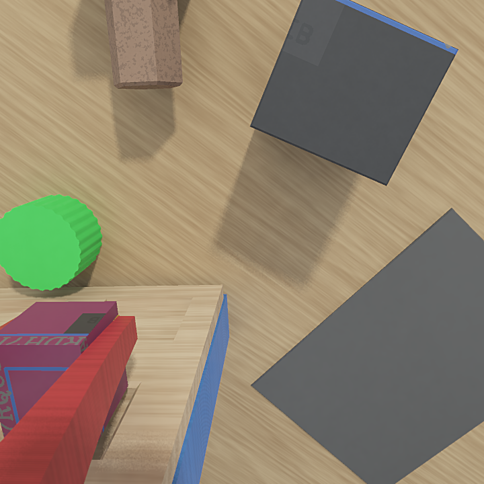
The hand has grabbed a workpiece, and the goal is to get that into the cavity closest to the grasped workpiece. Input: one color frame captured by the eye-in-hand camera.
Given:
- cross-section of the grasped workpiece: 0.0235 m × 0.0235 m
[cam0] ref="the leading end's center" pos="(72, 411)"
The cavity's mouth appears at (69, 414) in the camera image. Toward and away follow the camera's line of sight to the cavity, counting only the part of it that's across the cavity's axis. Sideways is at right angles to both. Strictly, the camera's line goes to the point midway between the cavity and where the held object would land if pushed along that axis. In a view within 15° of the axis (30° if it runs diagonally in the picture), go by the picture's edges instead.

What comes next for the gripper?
It's lined up and straight, so slide it straight in.

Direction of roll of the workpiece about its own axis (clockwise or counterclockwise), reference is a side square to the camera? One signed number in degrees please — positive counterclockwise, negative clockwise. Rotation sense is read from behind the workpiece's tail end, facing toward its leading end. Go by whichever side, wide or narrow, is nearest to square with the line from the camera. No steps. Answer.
-31

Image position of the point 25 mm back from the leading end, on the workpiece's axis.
(56, 329)

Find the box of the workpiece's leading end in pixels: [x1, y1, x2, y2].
[5, 385, 128, 444]

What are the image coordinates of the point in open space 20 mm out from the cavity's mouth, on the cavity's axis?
(57, 350)

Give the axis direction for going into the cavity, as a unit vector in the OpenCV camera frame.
[0.05, 0.96, 0.28]

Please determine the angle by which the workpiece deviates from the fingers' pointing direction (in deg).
90°

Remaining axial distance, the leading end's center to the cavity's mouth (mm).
1.8 mm

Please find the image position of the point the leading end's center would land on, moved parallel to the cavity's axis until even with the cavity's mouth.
(73, 417)
